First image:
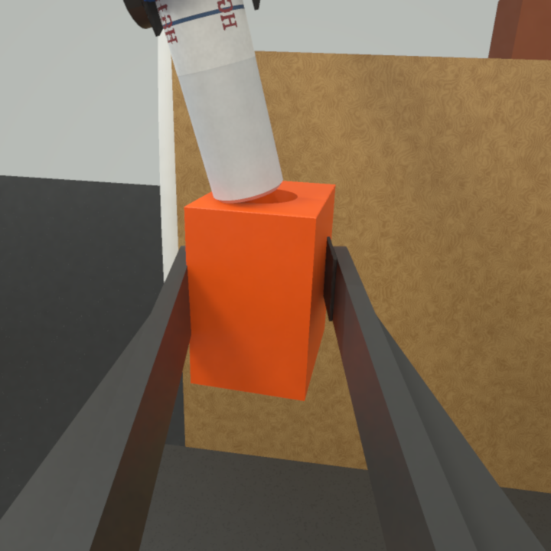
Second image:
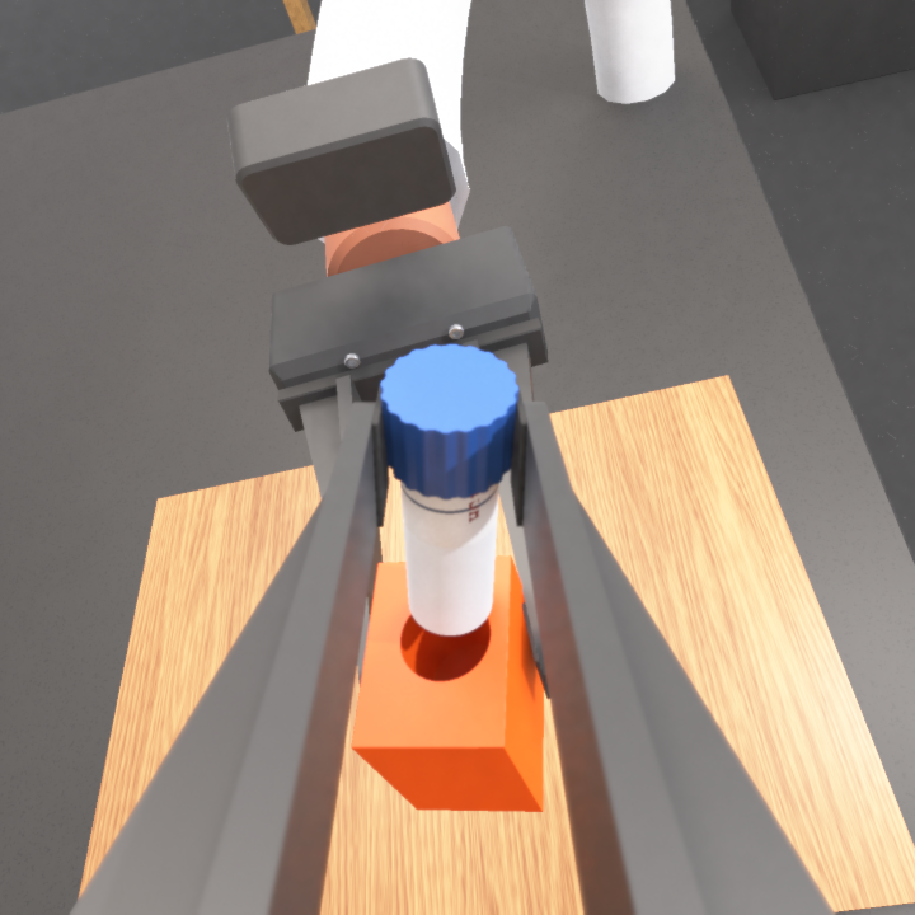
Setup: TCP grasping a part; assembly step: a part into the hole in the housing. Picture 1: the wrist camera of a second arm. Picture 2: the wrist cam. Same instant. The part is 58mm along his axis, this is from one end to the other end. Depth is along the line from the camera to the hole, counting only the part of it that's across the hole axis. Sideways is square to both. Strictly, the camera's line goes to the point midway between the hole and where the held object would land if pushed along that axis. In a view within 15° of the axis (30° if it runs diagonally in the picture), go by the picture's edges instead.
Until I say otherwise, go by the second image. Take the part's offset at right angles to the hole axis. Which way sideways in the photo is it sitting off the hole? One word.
right
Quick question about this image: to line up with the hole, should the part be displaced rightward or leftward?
It should be displaced leftward.
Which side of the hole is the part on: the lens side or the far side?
the far side
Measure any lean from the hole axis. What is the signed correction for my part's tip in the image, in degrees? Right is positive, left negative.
16°
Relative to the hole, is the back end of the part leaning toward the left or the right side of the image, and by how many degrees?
Toward the right side, 16 degrees
